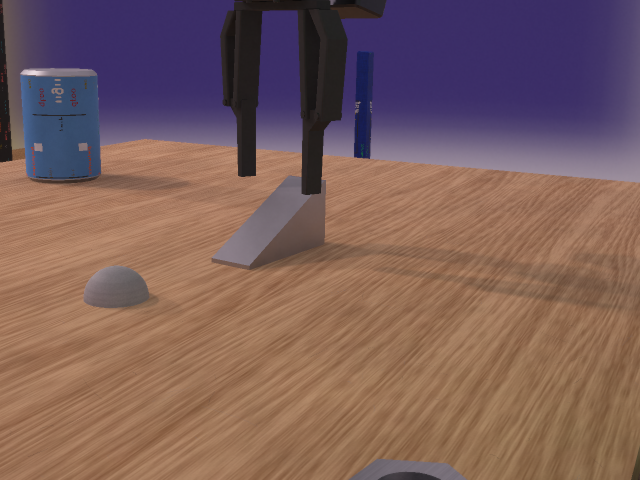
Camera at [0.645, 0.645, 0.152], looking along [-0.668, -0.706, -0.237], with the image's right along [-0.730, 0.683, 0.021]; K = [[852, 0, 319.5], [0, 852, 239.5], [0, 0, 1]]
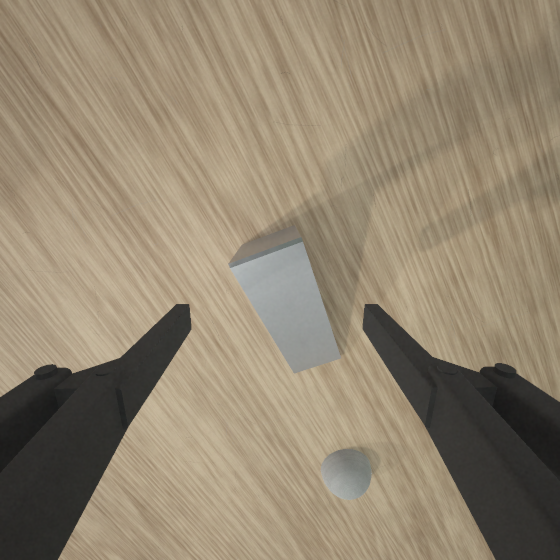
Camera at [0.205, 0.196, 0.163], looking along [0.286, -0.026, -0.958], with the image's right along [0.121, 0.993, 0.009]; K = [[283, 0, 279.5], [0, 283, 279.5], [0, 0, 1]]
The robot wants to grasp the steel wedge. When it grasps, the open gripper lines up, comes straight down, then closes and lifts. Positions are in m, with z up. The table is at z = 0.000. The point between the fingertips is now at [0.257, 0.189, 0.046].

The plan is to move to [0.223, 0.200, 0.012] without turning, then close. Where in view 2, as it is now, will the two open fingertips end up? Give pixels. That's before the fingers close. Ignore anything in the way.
[217, 229] and [363, 229]

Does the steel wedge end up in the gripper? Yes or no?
No
